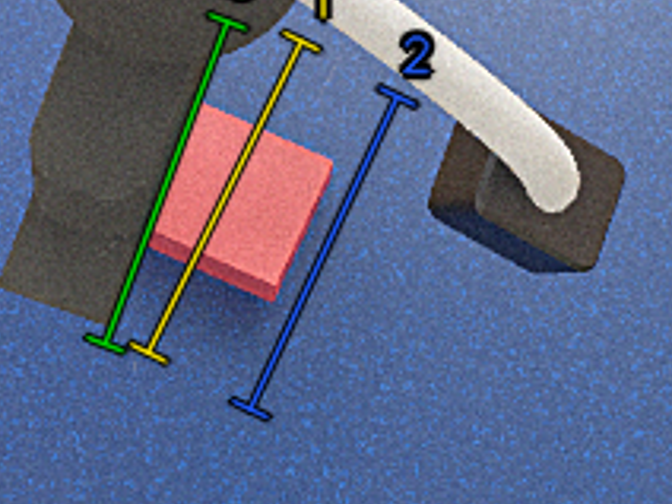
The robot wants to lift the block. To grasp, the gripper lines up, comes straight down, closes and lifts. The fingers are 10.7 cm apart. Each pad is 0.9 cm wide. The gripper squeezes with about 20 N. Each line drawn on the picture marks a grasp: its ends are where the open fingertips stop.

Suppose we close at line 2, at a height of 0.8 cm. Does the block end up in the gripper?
No
